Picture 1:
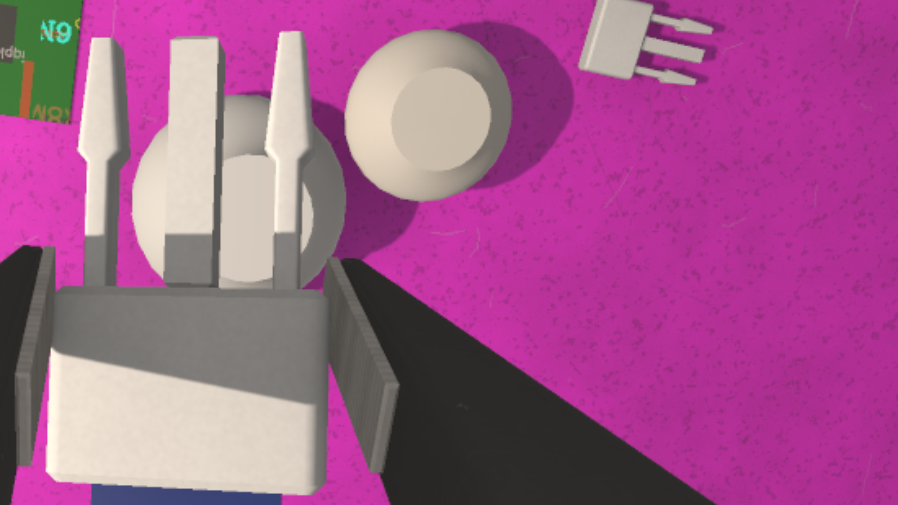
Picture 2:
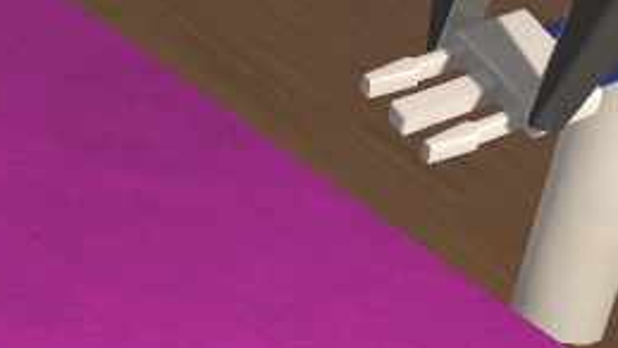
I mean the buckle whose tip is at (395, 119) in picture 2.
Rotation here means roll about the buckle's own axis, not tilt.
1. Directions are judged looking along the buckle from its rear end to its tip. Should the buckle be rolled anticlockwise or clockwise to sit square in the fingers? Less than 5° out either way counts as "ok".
clockwise
